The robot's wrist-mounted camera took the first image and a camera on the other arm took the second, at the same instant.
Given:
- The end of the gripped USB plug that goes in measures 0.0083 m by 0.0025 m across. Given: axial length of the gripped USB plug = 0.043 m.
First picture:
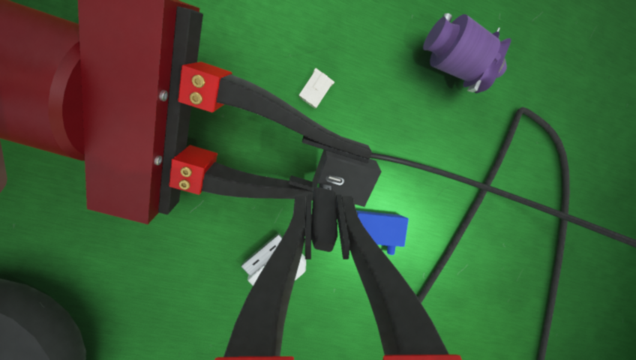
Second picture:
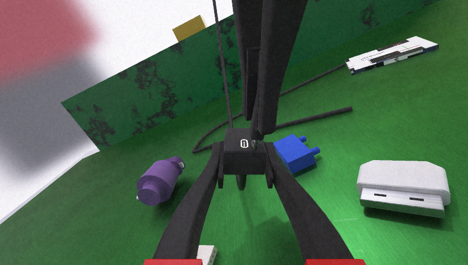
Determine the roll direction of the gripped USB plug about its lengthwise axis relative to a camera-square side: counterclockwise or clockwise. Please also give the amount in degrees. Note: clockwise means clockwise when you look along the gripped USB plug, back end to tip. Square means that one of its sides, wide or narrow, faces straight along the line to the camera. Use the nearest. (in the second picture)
Hard to tell from this view: probably between 5 degrees counterclockwise and 37 degrees counterclockwise. I'd look again from closer, or from another side.
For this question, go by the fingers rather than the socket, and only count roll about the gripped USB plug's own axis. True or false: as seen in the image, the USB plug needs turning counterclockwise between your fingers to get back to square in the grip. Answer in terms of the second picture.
True
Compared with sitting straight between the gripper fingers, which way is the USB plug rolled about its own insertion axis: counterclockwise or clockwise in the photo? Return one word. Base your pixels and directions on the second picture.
clockwise
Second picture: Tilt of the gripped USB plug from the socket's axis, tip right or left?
left
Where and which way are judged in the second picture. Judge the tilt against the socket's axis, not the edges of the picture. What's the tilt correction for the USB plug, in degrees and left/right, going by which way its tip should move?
8° right
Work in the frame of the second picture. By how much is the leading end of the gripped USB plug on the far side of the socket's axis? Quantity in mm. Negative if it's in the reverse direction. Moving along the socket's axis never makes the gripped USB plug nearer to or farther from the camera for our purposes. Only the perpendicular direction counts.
-3.7
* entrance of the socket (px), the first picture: [334, 179]
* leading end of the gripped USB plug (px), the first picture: [324, 186]
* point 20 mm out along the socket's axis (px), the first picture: [337, 198]
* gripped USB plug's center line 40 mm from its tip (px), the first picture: [324, 240]
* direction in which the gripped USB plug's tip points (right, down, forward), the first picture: [0.03, -0.57, 0.82]
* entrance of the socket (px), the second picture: [244, 143]
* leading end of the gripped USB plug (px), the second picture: [253, 146]
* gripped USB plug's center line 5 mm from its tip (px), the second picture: [255, 138]
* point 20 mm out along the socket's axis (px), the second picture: [245, 111]
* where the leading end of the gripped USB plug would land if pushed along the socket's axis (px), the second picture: [253, 147]
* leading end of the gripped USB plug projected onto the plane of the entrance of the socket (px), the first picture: [324, 185]
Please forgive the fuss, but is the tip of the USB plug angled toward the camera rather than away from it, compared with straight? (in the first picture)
Yes
